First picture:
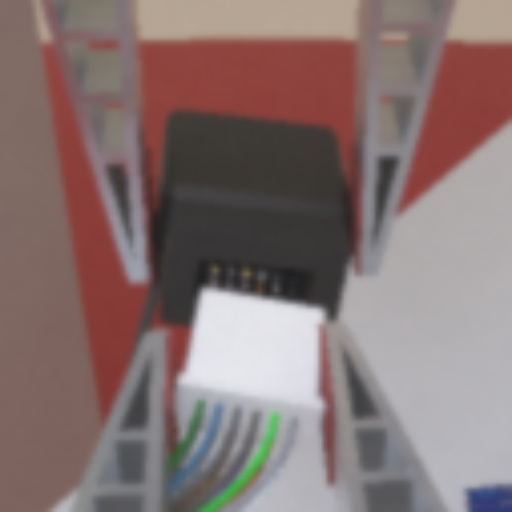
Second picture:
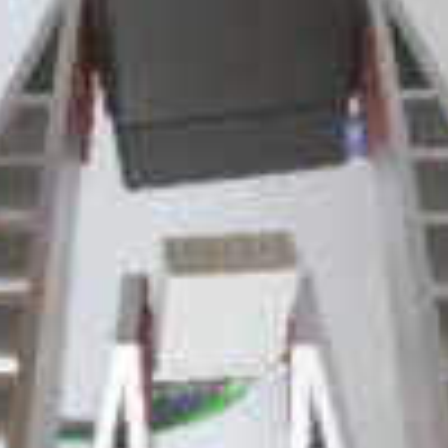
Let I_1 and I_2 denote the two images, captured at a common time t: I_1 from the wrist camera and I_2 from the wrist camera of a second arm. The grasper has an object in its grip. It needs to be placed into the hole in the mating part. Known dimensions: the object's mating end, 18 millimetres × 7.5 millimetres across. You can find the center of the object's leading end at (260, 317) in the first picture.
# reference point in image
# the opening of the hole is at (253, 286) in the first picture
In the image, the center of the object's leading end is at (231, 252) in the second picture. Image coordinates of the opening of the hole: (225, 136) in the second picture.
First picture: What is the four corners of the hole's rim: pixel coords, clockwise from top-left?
(198, 258), (316, 271), (307, 313), (192, 301)
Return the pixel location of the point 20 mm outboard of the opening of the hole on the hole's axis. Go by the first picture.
(258, 358)
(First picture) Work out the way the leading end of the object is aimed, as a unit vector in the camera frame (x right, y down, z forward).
[0.10, -0.66, 0.75]
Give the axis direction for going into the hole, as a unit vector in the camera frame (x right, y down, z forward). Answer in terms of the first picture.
[-0.02, -0.59, 0.81]
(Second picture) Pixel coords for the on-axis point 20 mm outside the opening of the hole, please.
(228, 253)
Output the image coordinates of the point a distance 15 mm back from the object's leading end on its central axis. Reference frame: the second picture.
(219, 325)
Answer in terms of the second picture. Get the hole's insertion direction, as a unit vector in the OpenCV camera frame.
[-0.02, -0.83, -0.55]
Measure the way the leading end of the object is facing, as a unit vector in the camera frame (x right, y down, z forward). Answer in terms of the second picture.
[0.11, -0.78, -0.62]
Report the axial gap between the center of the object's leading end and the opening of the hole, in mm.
16.0
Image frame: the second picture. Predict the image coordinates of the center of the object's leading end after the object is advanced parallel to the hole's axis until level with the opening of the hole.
(229, 158)
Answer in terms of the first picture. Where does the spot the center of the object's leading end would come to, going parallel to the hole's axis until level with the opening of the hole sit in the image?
(256, 262)
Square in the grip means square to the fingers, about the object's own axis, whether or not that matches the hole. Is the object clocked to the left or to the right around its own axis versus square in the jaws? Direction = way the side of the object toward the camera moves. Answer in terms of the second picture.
right
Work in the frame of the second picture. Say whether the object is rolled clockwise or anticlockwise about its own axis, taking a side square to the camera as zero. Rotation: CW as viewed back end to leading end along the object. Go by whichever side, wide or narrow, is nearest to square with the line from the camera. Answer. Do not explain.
clockwise
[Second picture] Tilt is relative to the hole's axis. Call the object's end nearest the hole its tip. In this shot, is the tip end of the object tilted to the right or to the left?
It's tilted to the right.
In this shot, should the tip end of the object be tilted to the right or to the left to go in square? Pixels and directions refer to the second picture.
It should be tilted to the left.
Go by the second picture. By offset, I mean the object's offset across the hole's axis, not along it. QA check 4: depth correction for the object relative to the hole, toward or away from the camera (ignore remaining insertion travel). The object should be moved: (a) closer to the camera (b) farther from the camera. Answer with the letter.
b
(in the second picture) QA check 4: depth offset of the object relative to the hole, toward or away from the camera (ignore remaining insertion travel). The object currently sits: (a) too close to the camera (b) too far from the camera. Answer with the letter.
a
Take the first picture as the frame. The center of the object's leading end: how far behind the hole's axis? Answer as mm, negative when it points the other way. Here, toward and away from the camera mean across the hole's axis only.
-4.4
